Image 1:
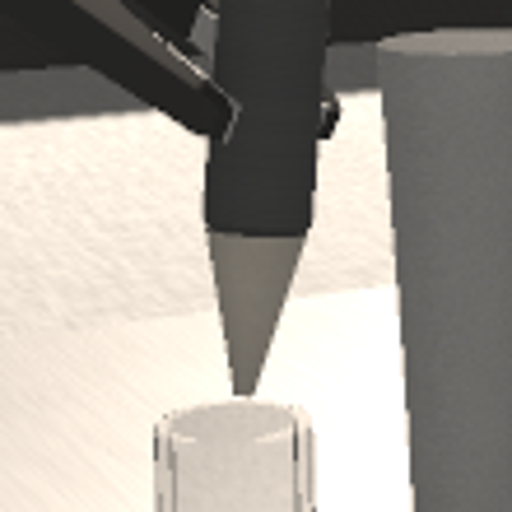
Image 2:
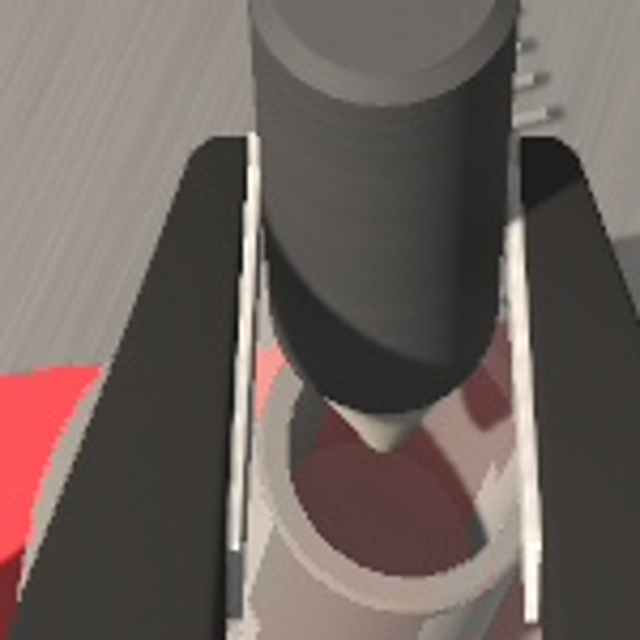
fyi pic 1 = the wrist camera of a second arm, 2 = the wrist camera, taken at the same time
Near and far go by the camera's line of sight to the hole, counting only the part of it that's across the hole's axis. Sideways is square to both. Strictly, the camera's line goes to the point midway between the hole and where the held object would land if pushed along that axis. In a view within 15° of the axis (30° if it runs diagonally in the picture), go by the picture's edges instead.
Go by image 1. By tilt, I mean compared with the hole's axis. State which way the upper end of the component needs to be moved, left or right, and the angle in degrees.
Left, 6 degrees
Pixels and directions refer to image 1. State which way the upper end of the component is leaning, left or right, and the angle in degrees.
Right, 6 degrees
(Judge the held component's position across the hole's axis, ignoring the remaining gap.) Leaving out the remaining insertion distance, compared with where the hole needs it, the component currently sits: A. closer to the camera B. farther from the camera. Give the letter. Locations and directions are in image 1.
B
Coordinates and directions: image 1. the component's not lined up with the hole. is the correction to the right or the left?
to the left
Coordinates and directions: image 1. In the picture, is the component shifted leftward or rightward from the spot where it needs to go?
It's shifted rightward.
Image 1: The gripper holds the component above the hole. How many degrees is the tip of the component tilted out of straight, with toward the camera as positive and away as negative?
+6°
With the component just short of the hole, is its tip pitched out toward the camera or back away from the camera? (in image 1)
Out toward the camera
